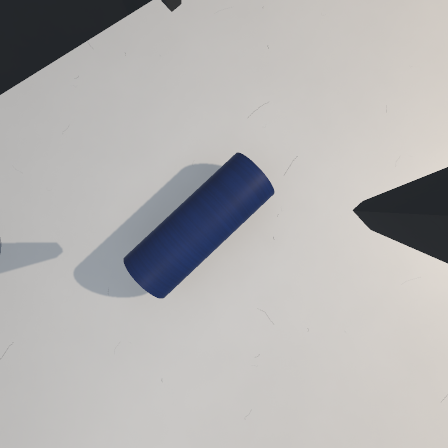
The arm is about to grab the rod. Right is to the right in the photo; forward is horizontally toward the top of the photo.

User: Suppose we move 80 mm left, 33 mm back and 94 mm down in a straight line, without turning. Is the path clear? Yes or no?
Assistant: No
